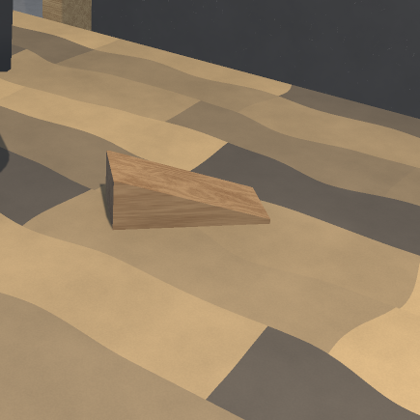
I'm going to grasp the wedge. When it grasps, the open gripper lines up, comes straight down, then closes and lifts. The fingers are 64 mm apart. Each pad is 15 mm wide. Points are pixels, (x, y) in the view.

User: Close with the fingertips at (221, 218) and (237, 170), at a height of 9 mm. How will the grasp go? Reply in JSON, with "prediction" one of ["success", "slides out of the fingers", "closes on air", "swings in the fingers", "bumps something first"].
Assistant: {"prediction": "slides out of the fingers"}
